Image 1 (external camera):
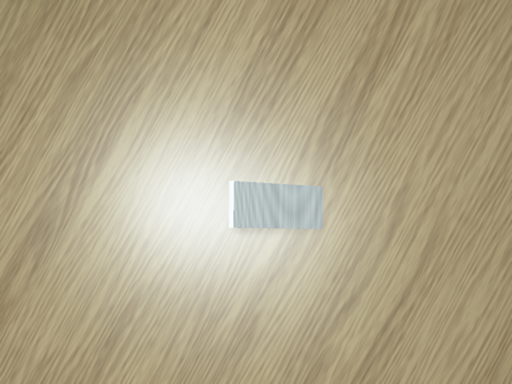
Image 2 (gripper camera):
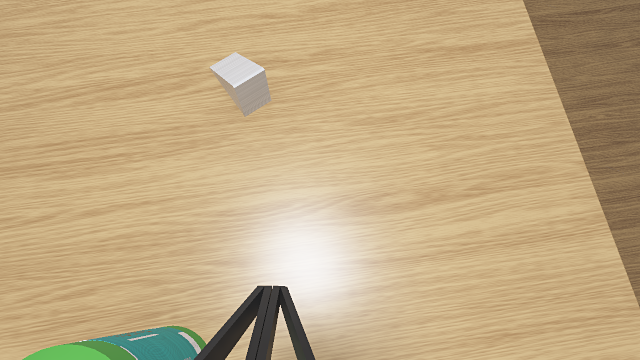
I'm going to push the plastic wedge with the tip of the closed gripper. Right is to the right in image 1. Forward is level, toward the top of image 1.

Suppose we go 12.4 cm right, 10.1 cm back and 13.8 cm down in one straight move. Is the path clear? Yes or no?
Yes
